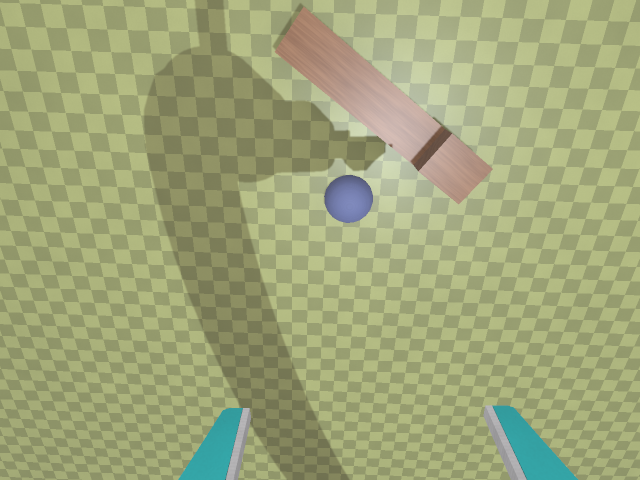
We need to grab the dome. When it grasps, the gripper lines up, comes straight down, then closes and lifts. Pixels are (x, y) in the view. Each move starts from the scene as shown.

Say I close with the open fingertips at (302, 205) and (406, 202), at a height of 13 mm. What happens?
It slips out of the fingers as they lift.

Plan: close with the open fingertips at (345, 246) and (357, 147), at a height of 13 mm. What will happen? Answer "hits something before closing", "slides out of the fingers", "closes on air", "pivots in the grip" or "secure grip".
slides out of the fingers
